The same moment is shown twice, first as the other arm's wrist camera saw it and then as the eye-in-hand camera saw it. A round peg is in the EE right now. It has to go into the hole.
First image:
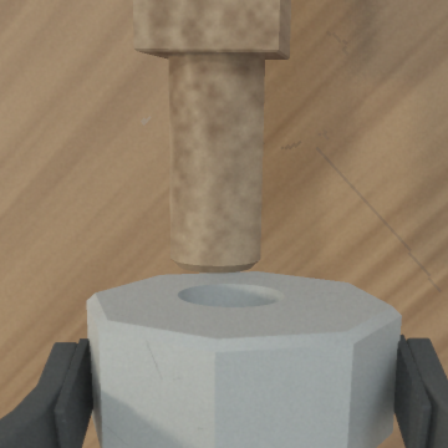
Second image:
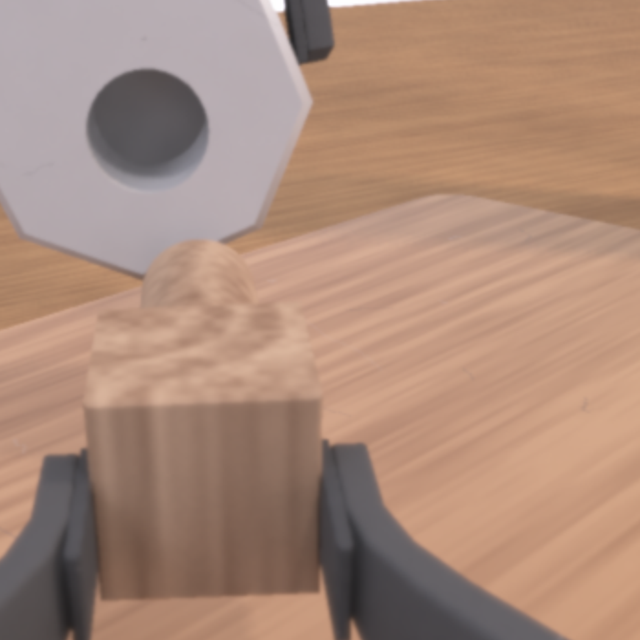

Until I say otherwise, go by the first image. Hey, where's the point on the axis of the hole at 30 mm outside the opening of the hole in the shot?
(232, 140)

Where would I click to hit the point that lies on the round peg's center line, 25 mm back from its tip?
(216, 157)

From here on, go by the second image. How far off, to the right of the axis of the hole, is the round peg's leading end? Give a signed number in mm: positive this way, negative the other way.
10

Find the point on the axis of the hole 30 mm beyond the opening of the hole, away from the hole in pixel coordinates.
(142, 177)

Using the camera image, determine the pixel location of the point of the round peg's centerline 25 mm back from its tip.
(200, 342)

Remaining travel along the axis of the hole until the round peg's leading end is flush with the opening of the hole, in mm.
0 mm

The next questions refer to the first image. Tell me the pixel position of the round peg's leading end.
(215, 266)

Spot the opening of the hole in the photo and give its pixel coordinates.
(231, 294)

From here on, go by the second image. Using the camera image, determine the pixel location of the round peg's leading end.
(198, 290)

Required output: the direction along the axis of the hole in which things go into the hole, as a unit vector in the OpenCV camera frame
[0.00, -0.48, 0.88]

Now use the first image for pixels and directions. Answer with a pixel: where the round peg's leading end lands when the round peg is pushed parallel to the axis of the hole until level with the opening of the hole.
(215, 266)

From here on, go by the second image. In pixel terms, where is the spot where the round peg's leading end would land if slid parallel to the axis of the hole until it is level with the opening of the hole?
(198, 290)

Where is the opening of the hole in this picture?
(147, 132)

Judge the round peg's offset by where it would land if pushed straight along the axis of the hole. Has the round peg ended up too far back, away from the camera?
Yes
